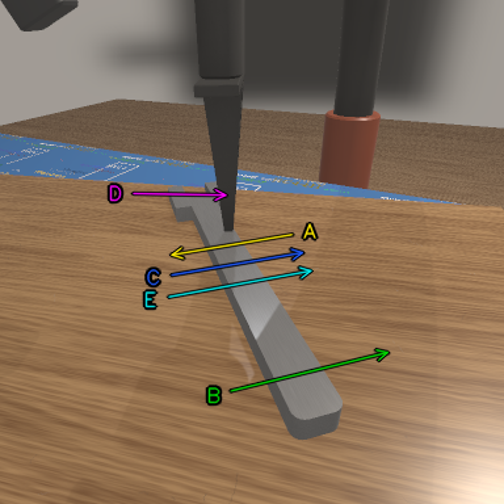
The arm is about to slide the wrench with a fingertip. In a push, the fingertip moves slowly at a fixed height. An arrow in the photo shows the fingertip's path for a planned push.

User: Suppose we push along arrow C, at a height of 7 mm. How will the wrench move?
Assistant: It slides, and turns counterclockwise by about 30° (seen from above).
